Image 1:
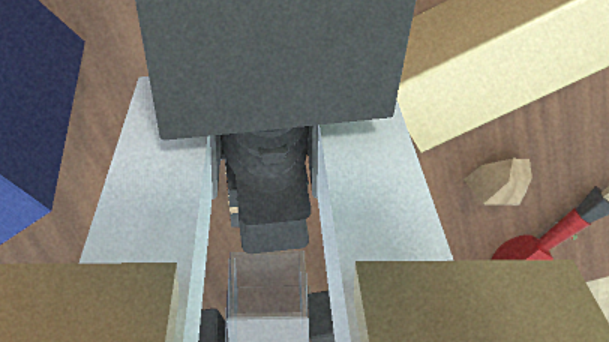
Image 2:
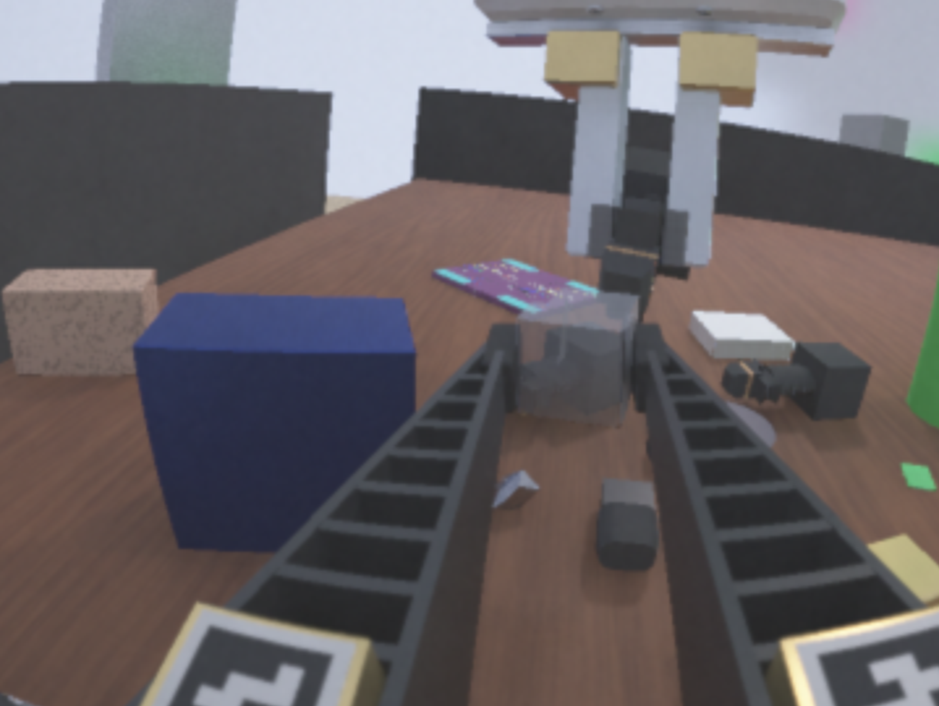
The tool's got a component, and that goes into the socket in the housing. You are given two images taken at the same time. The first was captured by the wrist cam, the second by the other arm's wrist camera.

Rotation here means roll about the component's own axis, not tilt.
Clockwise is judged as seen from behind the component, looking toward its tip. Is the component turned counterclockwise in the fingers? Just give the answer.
yes
